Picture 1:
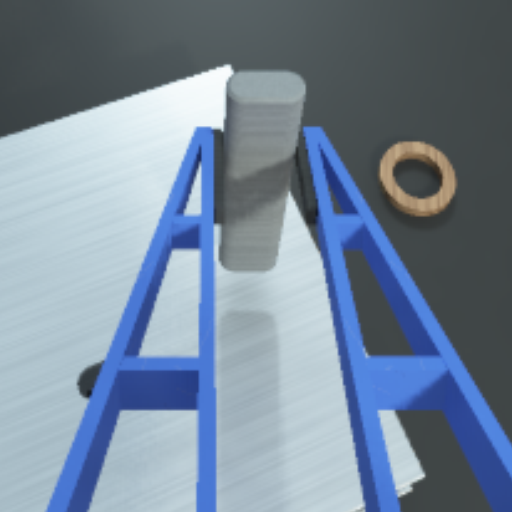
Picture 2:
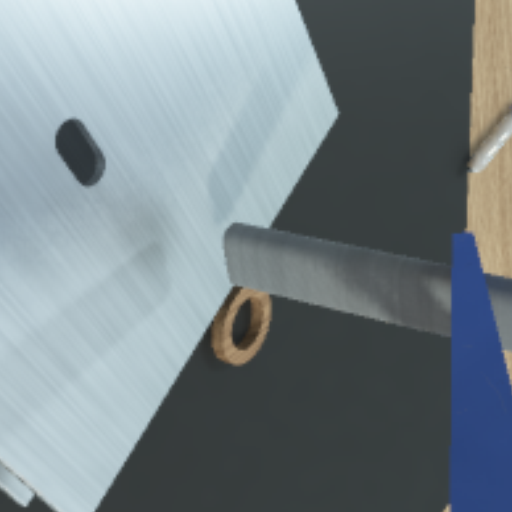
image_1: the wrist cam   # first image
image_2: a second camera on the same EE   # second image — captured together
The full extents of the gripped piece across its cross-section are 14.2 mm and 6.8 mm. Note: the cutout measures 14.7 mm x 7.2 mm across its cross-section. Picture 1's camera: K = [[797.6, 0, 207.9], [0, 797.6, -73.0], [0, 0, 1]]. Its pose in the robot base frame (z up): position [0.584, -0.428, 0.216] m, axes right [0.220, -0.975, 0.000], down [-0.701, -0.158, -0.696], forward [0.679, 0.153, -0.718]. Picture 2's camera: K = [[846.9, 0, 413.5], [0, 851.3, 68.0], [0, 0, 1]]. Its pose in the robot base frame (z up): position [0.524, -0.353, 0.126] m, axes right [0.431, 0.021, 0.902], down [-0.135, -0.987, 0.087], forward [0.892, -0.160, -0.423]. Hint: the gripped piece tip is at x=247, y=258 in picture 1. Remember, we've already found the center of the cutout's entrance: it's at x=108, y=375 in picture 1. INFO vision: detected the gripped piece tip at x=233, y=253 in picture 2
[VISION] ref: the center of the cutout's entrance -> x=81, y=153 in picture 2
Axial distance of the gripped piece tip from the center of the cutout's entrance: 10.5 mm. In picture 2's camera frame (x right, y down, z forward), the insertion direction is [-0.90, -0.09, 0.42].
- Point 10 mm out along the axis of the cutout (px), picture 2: x=123, y=160
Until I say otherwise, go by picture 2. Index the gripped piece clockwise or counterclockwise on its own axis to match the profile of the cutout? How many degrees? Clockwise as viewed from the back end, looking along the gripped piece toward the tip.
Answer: 21° counterclockwise
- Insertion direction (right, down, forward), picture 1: [0.00, 0.70, 0.72]
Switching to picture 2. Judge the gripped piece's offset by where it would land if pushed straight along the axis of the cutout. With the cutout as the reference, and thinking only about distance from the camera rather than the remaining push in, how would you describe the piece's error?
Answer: Further from the camera than the target
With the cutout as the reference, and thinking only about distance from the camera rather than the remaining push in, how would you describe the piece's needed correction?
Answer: Closer to the camera
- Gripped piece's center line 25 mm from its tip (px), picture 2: x=335, y=275
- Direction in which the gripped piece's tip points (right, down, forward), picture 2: [-0.91, -0.09, 0.42]
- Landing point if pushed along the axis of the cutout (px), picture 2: x=193, y=244
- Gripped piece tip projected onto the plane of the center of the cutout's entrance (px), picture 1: x=246, y=275
